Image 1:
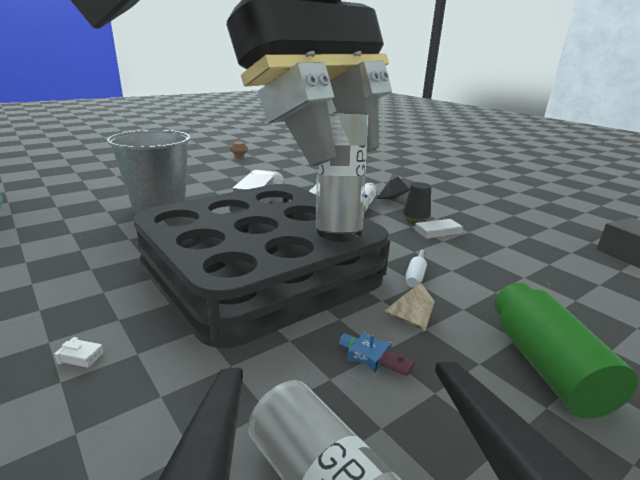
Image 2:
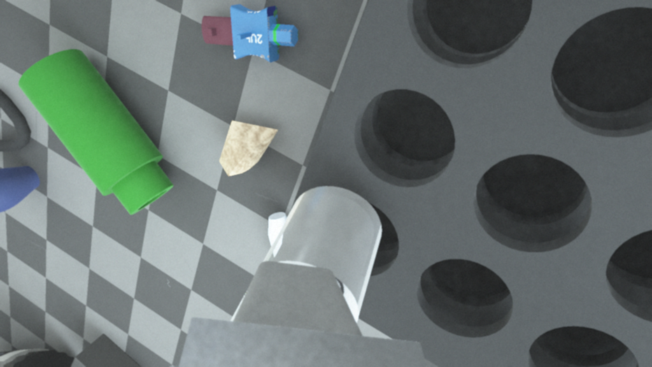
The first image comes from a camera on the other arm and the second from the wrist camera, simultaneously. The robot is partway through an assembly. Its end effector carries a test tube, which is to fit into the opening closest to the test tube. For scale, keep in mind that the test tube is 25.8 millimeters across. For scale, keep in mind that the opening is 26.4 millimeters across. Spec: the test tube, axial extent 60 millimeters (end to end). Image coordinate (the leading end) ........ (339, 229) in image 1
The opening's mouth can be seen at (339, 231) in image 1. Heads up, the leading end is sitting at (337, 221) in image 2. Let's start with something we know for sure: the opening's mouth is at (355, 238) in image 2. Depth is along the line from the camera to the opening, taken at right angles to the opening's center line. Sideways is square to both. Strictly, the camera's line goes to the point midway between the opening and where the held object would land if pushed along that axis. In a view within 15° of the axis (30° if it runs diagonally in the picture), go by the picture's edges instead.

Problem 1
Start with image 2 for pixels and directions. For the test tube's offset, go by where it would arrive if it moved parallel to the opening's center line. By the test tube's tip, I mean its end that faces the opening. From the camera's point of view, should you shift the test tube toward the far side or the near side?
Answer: The far side
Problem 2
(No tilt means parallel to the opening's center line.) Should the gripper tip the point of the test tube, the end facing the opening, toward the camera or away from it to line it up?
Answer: Away from it
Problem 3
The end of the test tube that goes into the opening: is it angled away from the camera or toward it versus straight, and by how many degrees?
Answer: Toward the camera, 4.9°
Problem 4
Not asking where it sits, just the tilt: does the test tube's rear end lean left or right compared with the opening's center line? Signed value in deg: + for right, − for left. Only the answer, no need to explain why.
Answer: 11.3
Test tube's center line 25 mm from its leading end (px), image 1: (340, 183)
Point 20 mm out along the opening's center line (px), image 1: (341, 198)
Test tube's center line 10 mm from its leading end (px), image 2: (327, 245)
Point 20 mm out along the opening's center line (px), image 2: (328, 276)
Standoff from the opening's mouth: 5 mm
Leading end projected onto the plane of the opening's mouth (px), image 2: (344, 213)
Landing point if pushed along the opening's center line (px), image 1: (338, 238)
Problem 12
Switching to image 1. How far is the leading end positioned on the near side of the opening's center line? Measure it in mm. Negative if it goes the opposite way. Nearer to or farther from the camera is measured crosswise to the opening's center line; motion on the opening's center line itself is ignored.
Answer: 8
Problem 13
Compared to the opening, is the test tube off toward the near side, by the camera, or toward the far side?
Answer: Toward the near side, 8 mm.
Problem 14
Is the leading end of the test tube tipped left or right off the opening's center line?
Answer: Right
